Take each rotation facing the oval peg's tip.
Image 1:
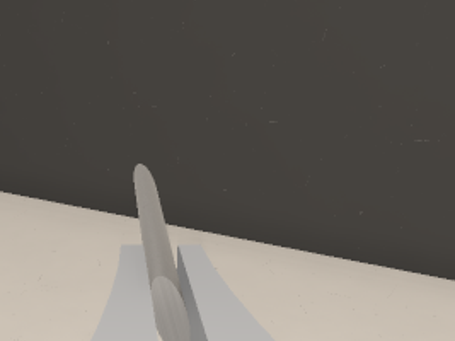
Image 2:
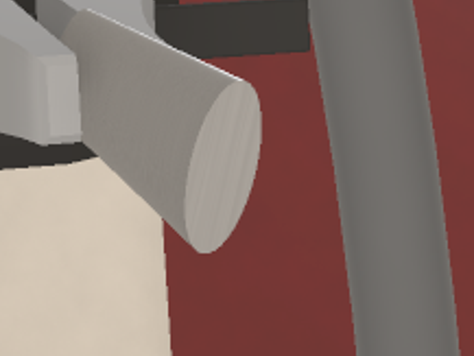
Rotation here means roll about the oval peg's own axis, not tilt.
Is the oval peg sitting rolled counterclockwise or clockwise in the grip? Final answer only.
Clockwise
